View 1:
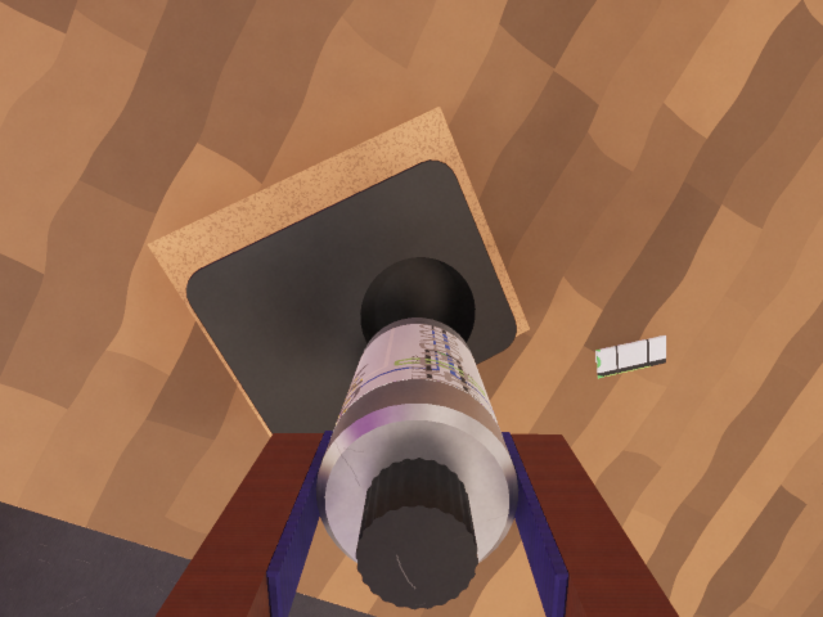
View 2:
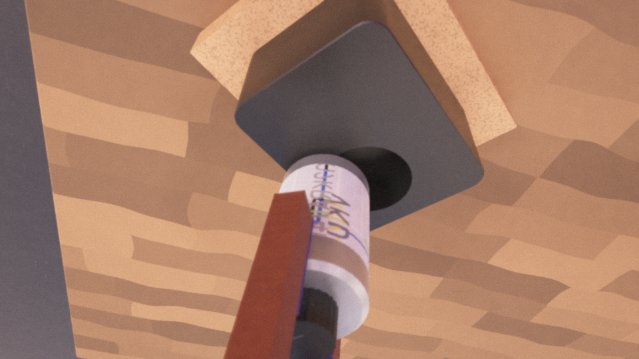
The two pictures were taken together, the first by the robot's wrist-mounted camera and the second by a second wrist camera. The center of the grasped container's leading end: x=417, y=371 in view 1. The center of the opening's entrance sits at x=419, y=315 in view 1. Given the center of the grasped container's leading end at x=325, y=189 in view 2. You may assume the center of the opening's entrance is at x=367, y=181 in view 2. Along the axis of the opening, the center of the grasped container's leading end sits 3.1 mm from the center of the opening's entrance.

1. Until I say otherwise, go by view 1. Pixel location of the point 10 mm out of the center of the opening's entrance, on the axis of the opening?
x=425, y=323
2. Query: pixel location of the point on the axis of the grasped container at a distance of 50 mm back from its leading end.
x=417, y=461
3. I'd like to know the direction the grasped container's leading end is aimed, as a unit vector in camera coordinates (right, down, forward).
[0.01, -0.22, 0.97]
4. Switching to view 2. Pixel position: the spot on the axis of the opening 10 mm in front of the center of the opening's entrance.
x=367, y=198
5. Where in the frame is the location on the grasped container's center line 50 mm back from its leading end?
x=313, y=276
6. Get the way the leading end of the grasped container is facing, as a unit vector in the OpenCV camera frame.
[0.08, -0.55, 0.83]
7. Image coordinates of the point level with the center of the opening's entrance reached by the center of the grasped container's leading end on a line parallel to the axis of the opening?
x=325, y=184
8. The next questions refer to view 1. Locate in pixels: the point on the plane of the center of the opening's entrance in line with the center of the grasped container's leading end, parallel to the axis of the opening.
x=415, y=367
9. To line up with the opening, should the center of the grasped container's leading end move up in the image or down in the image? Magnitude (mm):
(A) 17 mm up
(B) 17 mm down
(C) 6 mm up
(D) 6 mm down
A
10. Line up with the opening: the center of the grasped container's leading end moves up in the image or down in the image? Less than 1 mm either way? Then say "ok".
up
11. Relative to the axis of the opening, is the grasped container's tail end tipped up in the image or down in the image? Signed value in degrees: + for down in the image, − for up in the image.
0.6
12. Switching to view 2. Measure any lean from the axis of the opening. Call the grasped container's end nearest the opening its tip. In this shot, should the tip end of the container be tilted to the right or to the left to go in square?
It should be tilted to the left.
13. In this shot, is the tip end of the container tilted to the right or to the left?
It's tilted to the right.
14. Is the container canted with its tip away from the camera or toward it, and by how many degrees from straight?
Tip away from the camera, 10.5°
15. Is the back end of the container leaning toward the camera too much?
Yes
